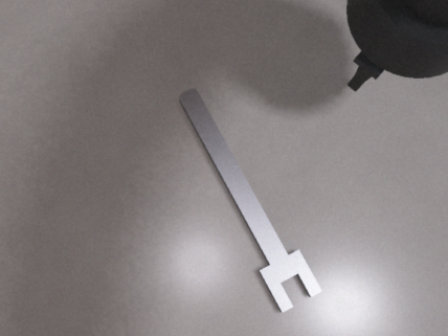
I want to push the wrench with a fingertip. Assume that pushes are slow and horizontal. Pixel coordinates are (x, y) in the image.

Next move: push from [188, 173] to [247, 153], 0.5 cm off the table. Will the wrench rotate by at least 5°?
Yes.
